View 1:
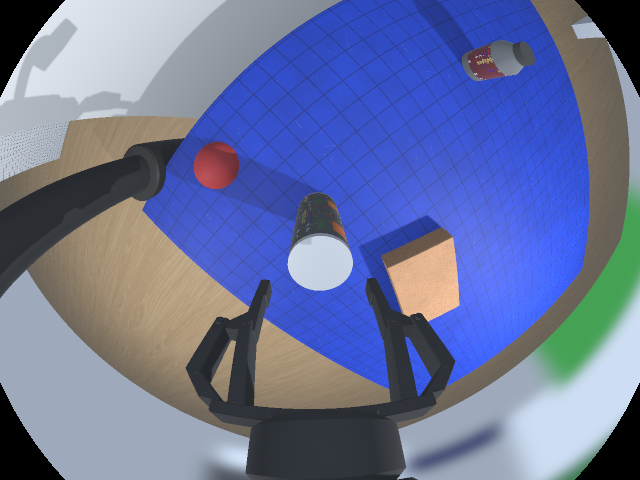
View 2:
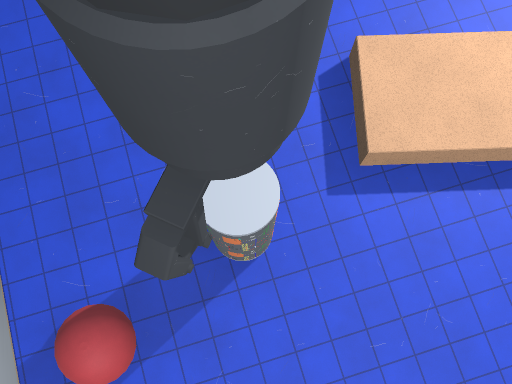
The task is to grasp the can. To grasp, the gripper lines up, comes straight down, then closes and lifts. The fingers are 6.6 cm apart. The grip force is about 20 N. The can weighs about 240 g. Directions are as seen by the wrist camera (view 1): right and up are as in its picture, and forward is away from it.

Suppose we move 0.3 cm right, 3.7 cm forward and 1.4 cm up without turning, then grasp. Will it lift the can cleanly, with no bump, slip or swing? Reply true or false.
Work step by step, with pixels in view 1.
Open fingertips: (283, 261) and (360, 260)
Their height above the table: 12.5 cm
Way in: clear.
The fingers overlap it by 0.9 cm from their tips.
Width at the pads: 5.2 cm
Once gripped, the pads press on it head-on.
Weight: about 240 g
Center of mass: (318, 231), 0.1 cm horizontally from the middle of where it's gripped
The pads can hold that.
Answer: true
